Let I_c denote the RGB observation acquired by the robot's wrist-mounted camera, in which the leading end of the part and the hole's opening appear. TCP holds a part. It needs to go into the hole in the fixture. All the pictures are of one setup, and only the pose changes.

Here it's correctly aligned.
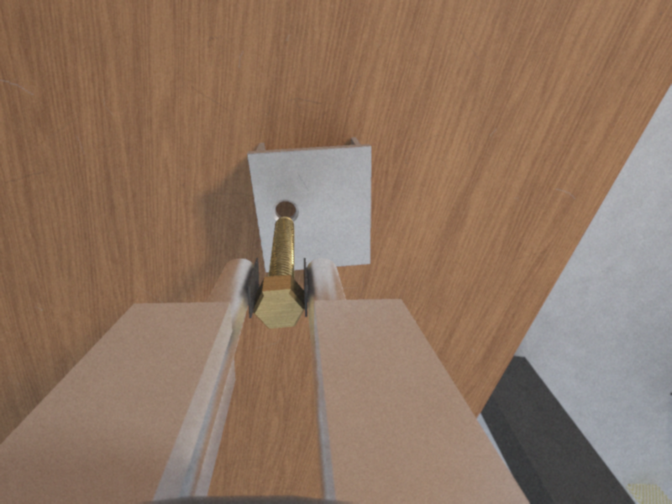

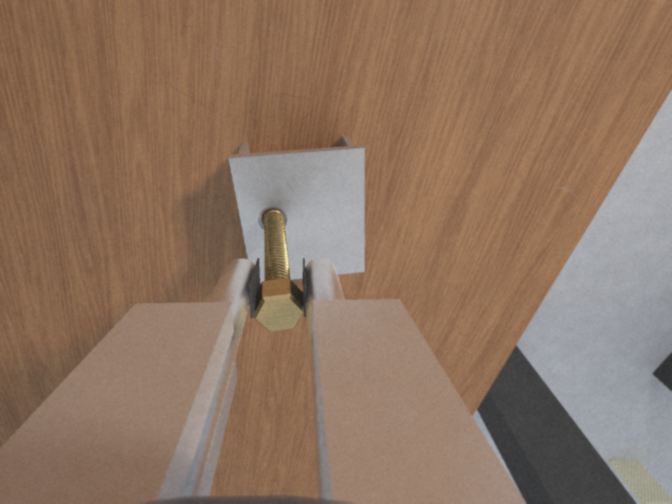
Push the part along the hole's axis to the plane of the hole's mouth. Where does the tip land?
(274, 217)
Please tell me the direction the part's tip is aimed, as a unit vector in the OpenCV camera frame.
[-0.17, -0.55, 0.82]

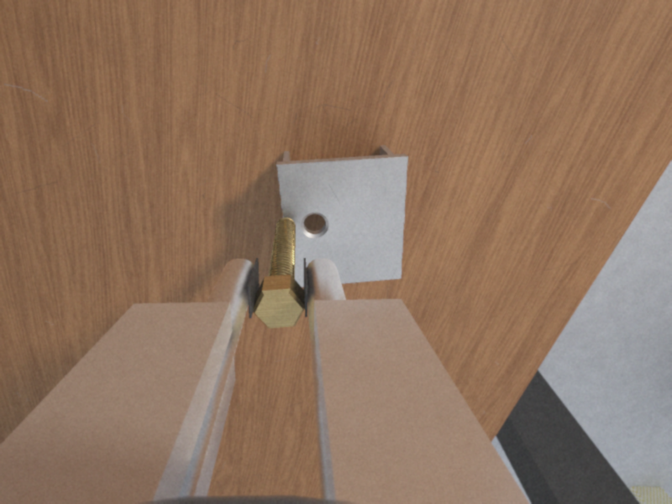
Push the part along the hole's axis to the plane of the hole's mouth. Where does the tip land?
(286, 224)
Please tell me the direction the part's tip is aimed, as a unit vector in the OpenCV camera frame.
[-0.09, -0.48, 0.88]

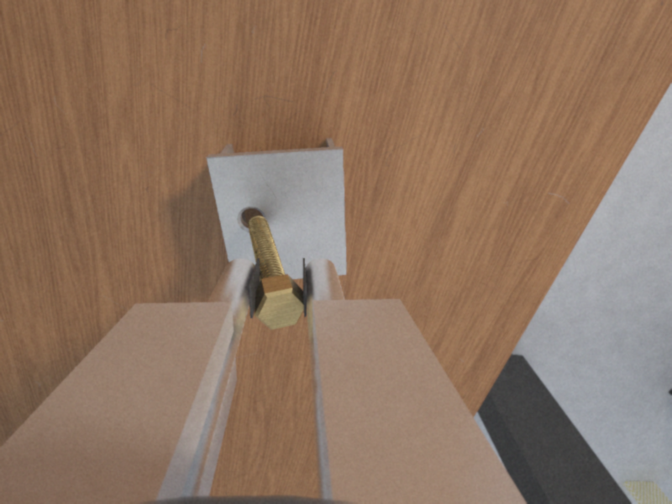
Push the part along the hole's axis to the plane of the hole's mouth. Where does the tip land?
(258, 221)
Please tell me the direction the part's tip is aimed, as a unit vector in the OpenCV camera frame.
[-0.29, -0.49, 0.82]

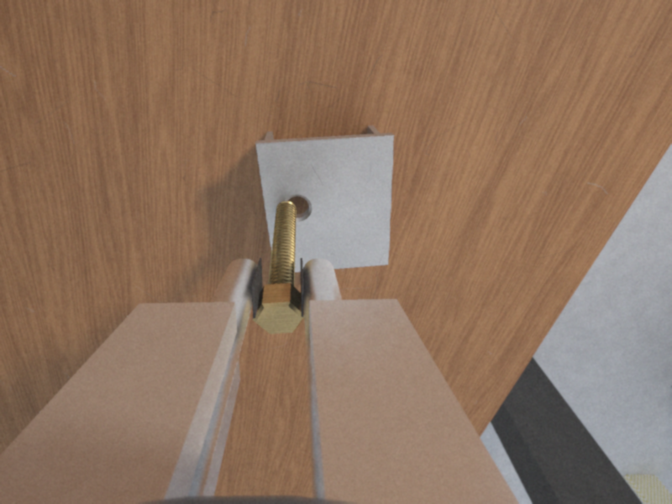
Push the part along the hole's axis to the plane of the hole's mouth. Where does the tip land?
(286, 208)
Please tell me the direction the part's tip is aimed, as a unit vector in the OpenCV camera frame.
[-0.07, -0.64, 0.76]

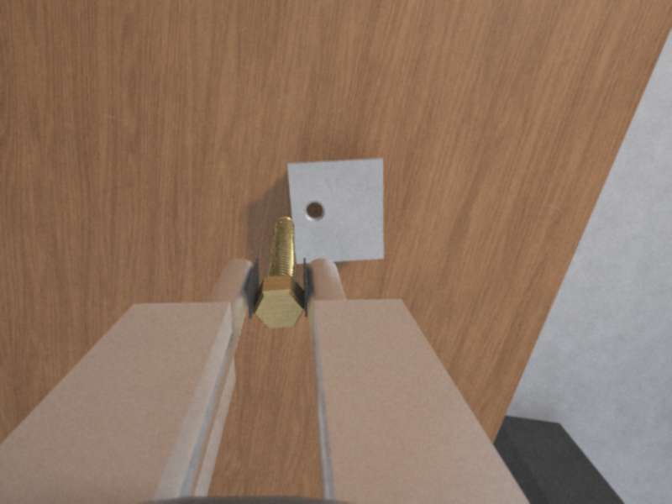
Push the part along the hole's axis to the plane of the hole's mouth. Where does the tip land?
(294, 201)
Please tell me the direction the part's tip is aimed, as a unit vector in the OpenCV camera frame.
[-0.10, -0.48, 0.87]

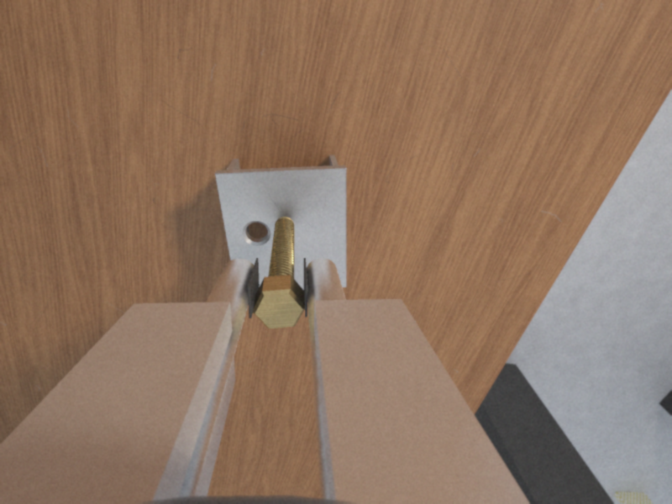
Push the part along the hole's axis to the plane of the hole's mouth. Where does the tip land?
(285, 221)
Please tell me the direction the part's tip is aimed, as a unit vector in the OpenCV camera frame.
[-0.10, -0.48, 0.87]

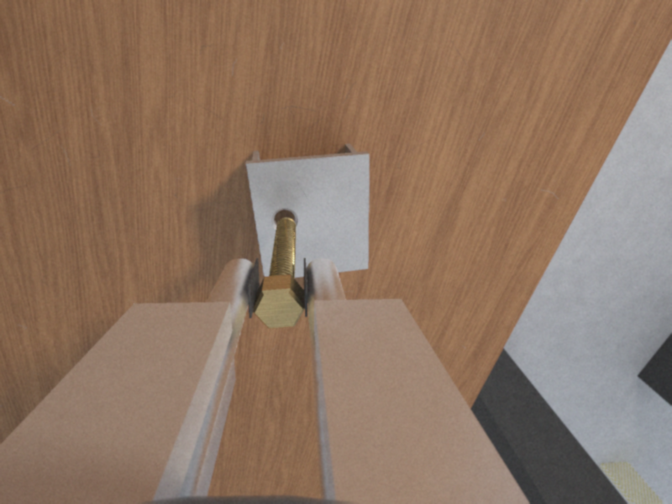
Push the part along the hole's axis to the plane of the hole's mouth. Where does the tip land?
(285, 214)
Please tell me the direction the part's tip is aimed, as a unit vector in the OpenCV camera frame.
[-0.08, -0.47, 0.88]
